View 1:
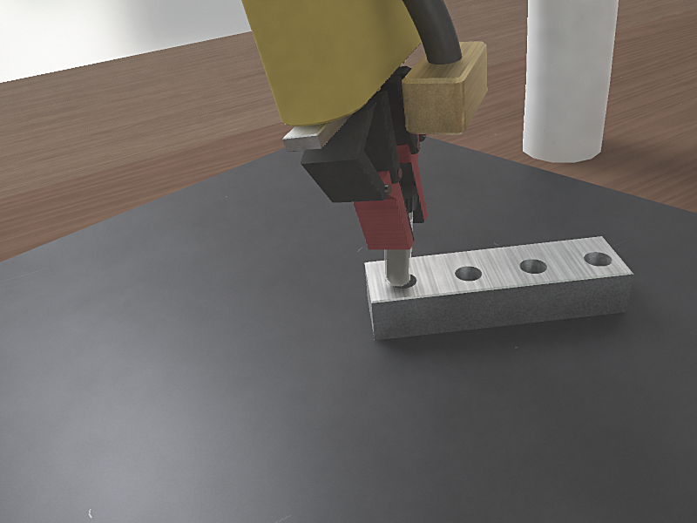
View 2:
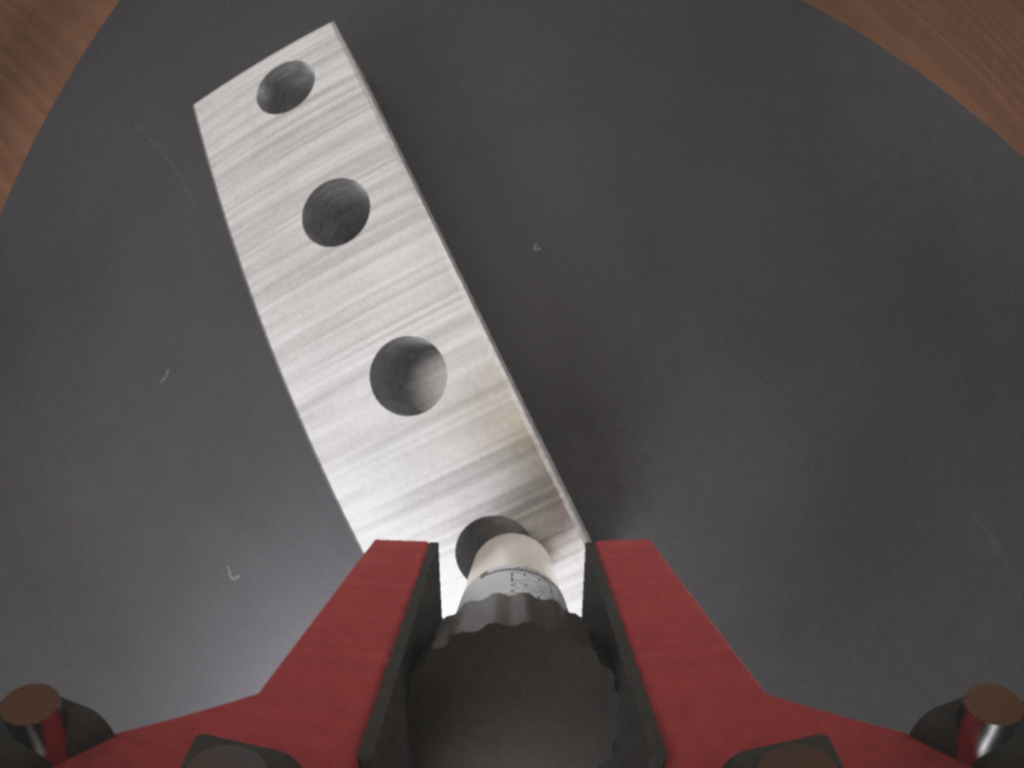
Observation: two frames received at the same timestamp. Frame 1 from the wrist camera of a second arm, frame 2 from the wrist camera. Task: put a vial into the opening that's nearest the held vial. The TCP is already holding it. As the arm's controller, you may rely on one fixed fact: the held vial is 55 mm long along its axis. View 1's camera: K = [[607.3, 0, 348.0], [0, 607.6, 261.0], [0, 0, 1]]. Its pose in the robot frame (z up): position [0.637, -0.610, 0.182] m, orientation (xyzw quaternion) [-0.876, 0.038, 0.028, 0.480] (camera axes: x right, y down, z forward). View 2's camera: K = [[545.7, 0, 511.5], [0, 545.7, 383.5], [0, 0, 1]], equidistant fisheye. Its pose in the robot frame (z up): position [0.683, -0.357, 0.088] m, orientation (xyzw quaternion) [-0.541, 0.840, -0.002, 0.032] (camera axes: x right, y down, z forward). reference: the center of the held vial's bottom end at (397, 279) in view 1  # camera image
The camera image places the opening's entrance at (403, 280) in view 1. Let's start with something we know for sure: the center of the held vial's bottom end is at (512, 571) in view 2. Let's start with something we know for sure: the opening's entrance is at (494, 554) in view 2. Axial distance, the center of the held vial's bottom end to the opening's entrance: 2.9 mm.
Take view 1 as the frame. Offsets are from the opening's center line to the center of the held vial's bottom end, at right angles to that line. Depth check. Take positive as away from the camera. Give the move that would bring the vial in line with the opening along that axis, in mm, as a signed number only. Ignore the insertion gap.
+2

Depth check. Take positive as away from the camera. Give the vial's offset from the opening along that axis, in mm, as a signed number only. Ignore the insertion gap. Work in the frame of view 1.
-2

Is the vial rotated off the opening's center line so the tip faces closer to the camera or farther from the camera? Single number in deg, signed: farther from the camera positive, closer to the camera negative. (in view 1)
4.4

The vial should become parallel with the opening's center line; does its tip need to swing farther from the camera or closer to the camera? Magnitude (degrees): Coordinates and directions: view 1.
4.4° closer

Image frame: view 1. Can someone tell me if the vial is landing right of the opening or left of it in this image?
It's landing left of it.
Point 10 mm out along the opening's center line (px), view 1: (402, 265)
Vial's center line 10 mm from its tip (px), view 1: (397, 264)
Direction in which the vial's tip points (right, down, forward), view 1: [0.03, 0.80, 0.60]
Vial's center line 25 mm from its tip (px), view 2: (512, 612)
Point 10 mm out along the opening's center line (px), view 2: (489, 570)
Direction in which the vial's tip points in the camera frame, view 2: [0.00, 0.12, 0.99]
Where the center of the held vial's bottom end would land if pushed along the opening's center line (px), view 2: (513, 566)
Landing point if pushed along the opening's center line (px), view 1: (397, 283)

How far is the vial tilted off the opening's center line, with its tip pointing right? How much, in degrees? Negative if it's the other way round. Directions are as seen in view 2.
-1.9

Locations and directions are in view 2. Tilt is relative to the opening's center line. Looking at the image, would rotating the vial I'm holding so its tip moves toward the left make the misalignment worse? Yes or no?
Yes

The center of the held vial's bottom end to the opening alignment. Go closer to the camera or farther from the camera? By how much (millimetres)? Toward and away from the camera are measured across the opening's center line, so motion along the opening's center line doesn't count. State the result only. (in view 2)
1 mm closer

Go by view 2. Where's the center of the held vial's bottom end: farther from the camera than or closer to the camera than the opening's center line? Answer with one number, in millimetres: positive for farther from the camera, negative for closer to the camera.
1
